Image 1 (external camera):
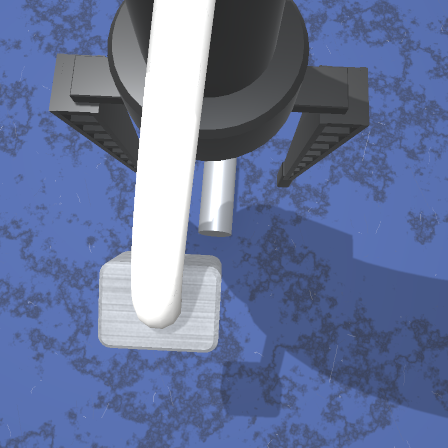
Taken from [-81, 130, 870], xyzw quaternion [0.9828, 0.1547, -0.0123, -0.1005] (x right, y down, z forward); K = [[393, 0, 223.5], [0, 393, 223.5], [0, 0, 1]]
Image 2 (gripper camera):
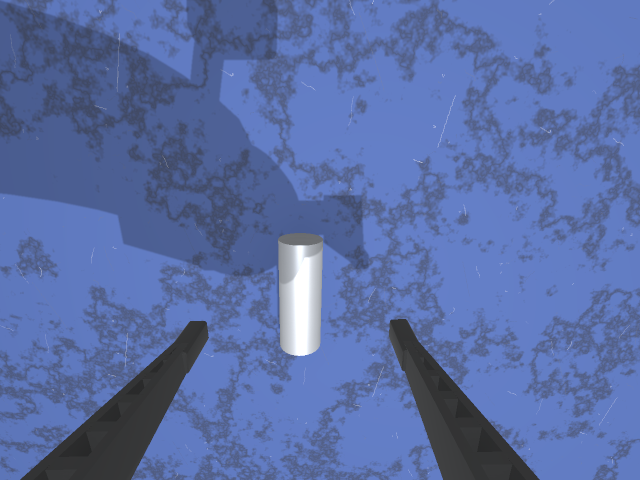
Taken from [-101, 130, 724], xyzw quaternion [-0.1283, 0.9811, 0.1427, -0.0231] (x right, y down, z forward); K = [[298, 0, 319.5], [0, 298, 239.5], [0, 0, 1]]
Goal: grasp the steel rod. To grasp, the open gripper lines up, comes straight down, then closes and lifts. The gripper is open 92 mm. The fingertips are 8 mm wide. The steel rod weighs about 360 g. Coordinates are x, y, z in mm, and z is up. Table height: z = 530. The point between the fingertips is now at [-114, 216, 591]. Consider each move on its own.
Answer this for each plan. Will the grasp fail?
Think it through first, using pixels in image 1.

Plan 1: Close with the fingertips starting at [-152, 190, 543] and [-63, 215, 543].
Open fingertips: [164, 209] and [271, 214]
Their height above the table: 13 mm
Way in: clear.
The fingers overlap it by 15 mm from their tips.
Width at the pads: 27 mm
Once gripped, the pads press on it head-on.
Weight: about 360 g
Center of mass: [218, 190], 19 mm horizontally from the middle of where it's gripped
The pads can hold that.
Answer: No.

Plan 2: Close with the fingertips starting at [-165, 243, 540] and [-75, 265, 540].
Open fingertips: [170, 151] and [273, 159]
Their height above the table: 10 mm
Way in: clear.
The fingers overlap it by 18 mm from their tips.
Width at the pads: 27 mm
Once gripped, the pads press on it head-on.
Weight: about 360 g
Center of mass: [218, 190], 36 mm horizontally from the middle of where it's gripped
The pads can hold that.
Answer: No.

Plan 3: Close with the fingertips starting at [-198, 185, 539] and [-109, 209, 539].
Open fingertips: [113, 200] and [218, 205]
Their height above the table: 9 mm
Way in: a finger hits the steel rod at [219, 195].
Answer: Yes.

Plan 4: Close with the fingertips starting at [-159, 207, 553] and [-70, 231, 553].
Open fingertips: [161, 186] and [271, 191]
Their height above the table: 23 mm
Way in: clear.
The fingers overlap it by 6 mm from their tips.
They meet a corner or a slope.
That's too steep for friction to hold.
Answer: Yes.

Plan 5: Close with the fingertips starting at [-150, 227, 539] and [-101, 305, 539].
Open fingertips: [180, 172] and [259, 111]
Their height above the table: 9 mm
Way in: clear.
The fingers overlap it by 18 mm from their tips.
They only catch its edge, so the first finger pushes it aside.
Answer: Yes.

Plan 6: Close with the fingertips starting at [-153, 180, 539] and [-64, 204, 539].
Open fingertips: [159, 222] and [266, 227]
Their height above the table: 9 mm
Way in: clear.
The fingers overlap it by 19 mm from their tips.
Width at the pads: 28 mm
Once gripped, the pads press on it head-on.
Weight: about 360 g
Center of mass: [218, 190], 29 mm horizontally from the middle of where it's gripped
The pads can hold that.
Answer: No.

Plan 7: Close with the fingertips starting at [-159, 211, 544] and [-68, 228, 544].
Open fingertips: [164, 184] and [270, 198]
Their height above the table: 14 mm
Way in: clear.
The fingers overlap it by 14 mm from their tips.
Width at the pads: 27 mm
Once gripped, the pads press on it about 5° from head-on.
Weight: about 360 g
Center of mass: [218, 190], 1 mm horizontally from the middle of where it's gripped
The pads can hold that.
Answer: No.

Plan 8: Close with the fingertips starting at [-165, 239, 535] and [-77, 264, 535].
Open fingertips: [169, 157] and [271, 161]
Their height above the table: 5 mm
Way in: clear.
The fingers overlap it by 23 mm from their tips.
Width at the pads: 27 mm
Once gripped, the pads press on it head-on.
Weight: about 360 g
Center of mass: [218, 190], 32 mm horizontally from the middle of where it's gripped
The pads can hold that.
Answer: No.
